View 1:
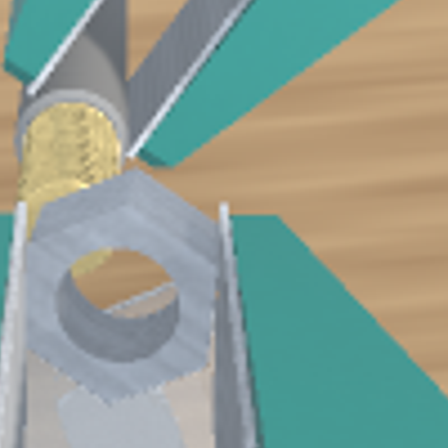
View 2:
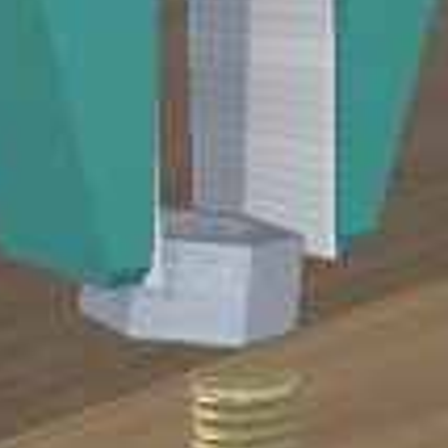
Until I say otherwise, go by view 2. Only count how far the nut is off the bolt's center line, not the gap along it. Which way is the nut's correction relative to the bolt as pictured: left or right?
Right

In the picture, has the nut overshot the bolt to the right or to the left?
It has overshot to the left.

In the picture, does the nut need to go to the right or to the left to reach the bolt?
It needs to go to the right.

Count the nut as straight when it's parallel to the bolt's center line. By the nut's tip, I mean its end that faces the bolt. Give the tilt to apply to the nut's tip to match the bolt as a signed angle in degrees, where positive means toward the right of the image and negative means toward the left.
+5.6°

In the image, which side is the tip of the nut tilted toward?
Left

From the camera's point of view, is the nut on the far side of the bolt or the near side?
The near side

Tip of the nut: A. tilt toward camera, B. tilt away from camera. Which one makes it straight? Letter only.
B

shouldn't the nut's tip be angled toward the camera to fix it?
no

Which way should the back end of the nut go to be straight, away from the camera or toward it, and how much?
Toward the camera, 2.8 degrees.
